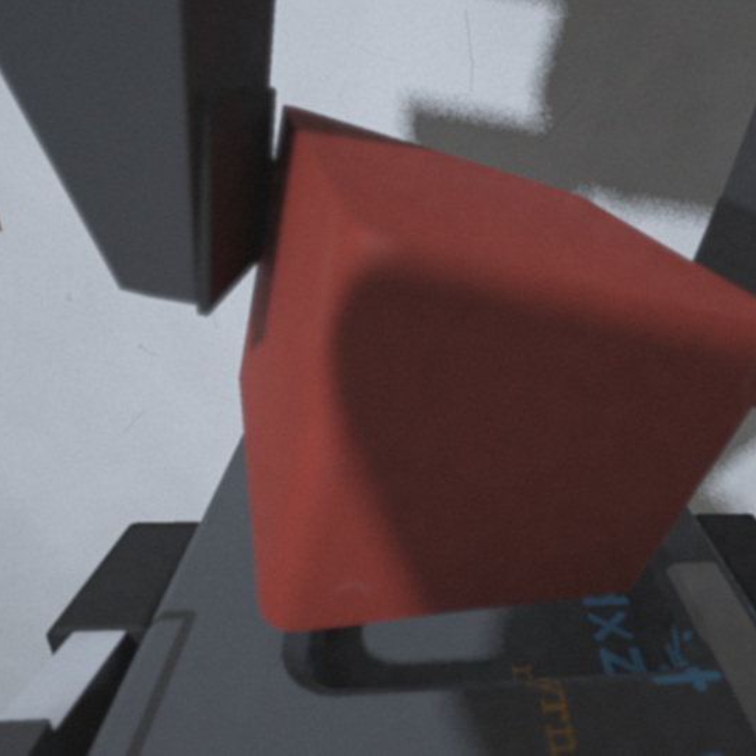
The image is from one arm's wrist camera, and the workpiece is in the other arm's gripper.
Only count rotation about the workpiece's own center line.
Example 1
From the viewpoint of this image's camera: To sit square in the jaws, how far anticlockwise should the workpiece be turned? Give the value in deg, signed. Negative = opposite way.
-19

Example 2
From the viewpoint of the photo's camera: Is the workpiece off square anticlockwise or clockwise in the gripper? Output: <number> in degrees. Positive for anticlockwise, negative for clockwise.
19
